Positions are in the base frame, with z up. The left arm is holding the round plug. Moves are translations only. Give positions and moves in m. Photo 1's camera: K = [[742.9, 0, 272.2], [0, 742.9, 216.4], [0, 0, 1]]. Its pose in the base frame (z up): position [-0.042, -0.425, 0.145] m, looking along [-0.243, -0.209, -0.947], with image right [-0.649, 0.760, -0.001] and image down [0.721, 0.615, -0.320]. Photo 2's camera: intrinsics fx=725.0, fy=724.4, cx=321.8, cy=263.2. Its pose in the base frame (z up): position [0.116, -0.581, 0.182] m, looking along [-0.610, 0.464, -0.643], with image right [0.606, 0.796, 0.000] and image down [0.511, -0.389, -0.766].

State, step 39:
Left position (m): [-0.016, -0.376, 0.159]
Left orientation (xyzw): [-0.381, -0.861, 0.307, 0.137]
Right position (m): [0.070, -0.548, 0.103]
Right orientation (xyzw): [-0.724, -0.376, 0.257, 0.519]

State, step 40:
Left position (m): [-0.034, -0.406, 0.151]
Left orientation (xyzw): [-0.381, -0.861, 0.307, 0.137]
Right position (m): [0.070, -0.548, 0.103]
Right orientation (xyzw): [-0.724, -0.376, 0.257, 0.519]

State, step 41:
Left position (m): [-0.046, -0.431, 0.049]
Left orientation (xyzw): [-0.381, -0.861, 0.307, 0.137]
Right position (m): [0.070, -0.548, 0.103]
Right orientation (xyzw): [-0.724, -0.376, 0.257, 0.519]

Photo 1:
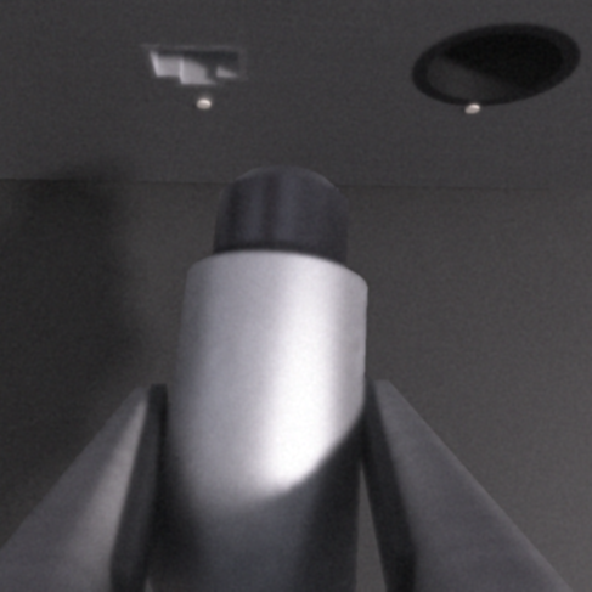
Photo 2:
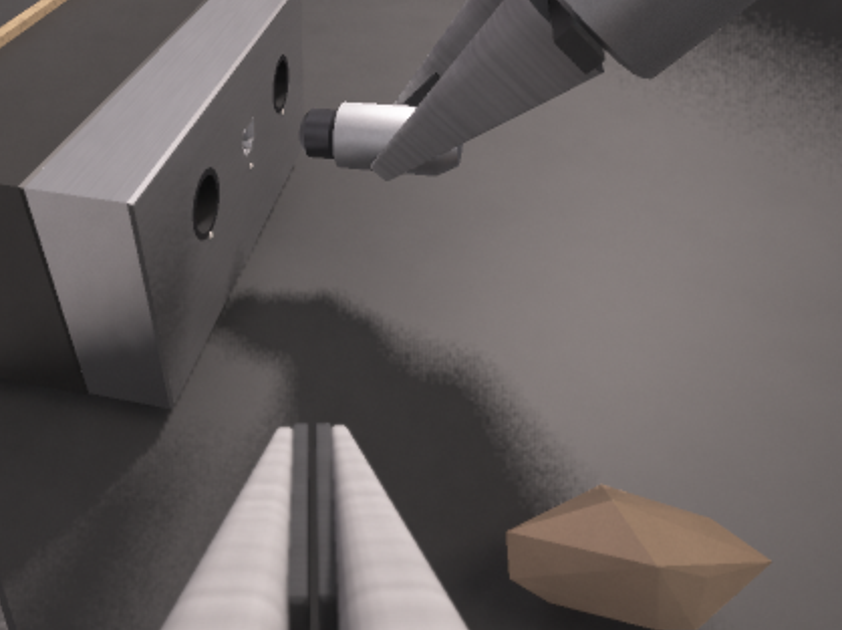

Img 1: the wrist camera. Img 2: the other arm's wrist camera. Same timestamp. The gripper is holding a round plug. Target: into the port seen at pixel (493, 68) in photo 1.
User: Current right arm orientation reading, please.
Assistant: [-0.724, -0.376, 0.257, 0.519]
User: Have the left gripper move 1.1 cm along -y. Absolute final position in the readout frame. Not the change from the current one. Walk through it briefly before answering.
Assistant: Now at [-0.046, -0.431, 0.049]
Move by [0.000, -0.011, 0.000]
x: -0.046 + 0.000 = -0.046
y: -0.431 - 0.011 = -0.442
z: 0.049 + 0.000 = 0.049
=> [-0.046, -0.442, 0.049]
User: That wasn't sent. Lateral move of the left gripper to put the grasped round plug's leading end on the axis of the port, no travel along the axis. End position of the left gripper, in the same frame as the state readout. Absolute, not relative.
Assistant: [-0.064, -0.409, 0.052]
